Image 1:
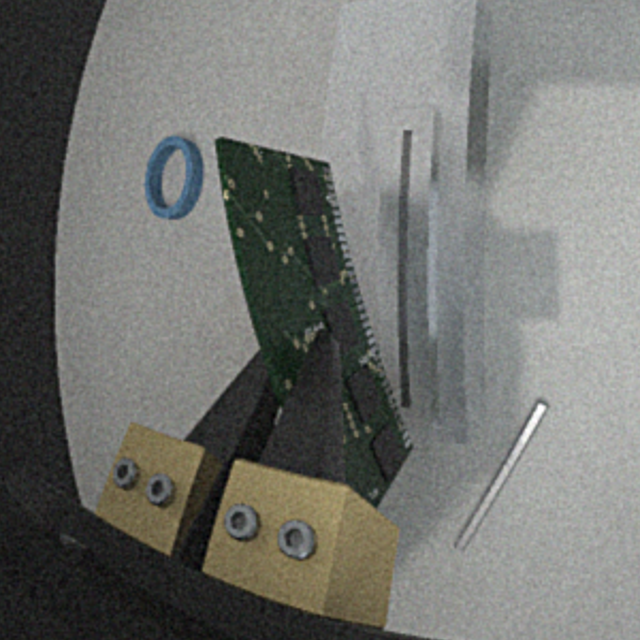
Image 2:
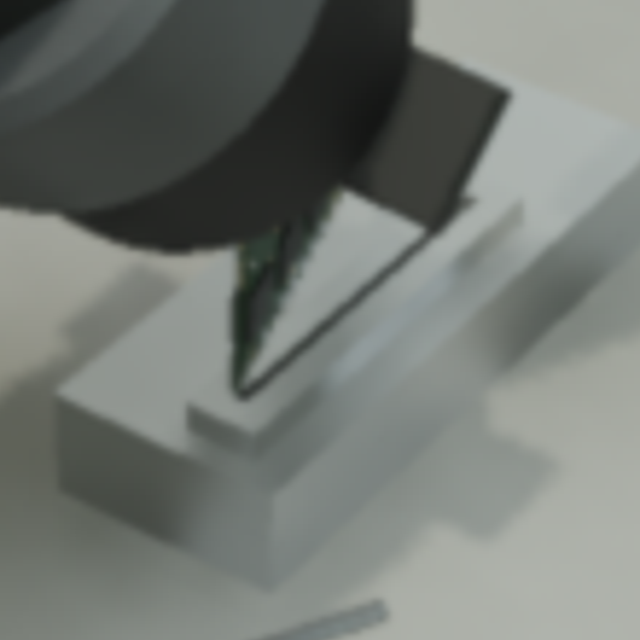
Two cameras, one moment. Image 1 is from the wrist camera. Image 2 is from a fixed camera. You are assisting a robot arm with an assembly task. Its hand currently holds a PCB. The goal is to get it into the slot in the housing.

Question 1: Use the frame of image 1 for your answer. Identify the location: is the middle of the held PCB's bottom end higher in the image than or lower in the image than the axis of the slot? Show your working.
Leading end at (363, 310), slot at (402, 270)
Gap along the axis ≈ 11.6 mm
Pushed straight in, it lands at (384, 306)
Its miss has a component of 32.7 px down in the image
Scale that way ≈ 4.0 px/mm
Offset = 32.7 / 4.0 = 8.2 mm
So: Lower
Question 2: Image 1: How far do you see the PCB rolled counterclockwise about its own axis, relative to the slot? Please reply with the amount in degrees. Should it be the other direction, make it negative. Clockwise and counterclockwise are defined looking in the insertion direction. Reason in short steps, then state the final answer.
Across its leading end, its midline runs from (328, 169) to (408, 442)
Matched to the slot, that would run from (362, 163) to (375, 443)
So it's rolled about 15° counterclockwise
So: 15
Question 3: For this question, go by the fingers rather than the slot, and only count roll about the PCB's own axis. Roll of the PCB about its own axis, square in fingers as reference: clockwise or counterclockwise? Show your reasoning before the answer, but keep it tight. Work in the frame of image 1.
Across its leading end, its midline runs from (328, 169) to (408, 442)
Square in the fingers, that would run from (361, 163) to (375, 443)
So it's rolled about 15° counterclockwise
So: Counterclockwise
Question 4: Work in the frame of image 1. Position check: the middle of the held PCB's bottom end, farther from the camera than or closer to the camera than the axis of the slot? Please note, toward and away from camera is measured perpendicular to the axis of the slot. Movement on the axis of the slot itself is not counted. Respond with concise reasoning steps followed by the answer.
Image 1: leading end at (363, 310), slot at (402, 270)
Image 2: leading end at (308, 254), slot at (362, 293)
Let g be the gap along the axis, d the offset away from image 1's camera, and s the offset downward in image 1
s ≈ 8.2 mm
In image 1 it looks 10.1 mm out along the axis: 0.4 g + 0.91 d - 0.08 s = 10.1
In image 2 it looks 6.2 mm out along the axis: 0.79 g + 0.23 d - 0.56 s = 6.2
Solving: g = 11.7 mm, d = 6.7 mm
So: Farther
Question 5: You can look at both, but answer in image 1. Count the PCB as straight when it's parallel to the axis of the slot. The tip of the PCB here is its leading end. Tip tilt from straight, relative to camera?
5° away from the camera.
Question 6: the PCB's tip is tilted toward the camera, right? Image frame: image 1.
no
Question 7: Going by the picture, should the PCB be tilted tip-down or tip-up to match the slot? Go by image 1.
tip-down
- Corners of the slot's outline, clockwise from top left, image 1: (403, 131), (412, 131), (410, 407), (401, 405)
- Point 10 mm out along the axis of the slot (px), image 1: (385, 271)
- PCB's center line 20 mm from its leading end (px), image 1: (325, 330)
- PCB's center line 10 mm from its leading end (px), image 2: (311, 211)
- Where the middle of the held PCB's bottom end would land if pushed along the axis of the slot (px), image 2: (307, 309)
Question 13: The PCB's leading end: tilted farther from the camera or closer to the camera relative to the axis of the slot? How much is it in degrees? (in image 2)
7° farther
